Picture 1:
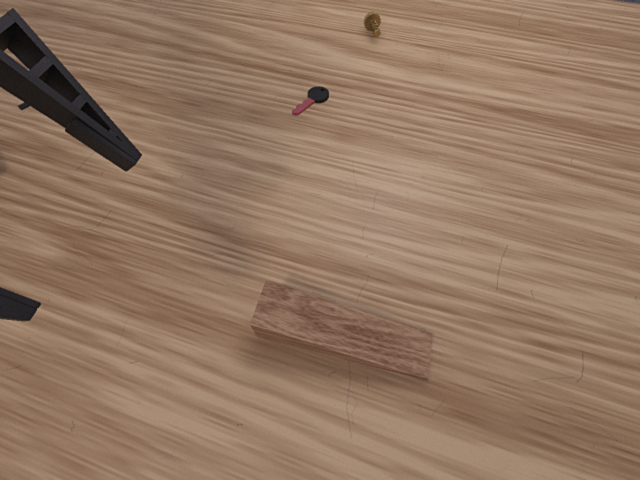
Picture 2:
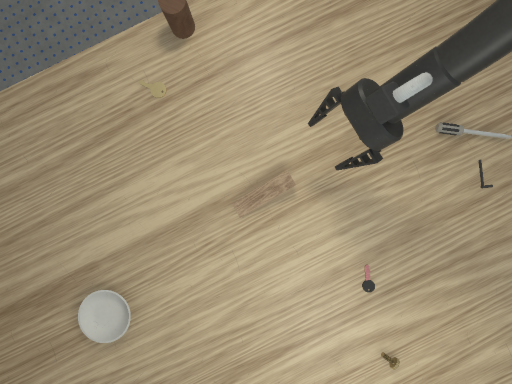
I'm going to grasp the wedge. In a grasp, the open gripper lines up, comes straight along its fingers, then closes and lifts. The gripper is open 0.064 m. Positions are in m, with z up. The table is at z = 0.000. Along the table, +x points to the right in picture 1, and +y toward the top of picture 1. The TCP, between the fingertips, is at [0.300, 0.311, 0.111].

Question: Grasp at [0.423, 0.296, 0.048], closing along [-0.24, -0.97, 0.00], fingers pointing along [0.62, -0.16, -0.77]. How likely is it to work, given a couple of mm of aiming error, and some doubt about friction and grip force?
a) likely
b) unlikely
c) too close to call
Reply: b
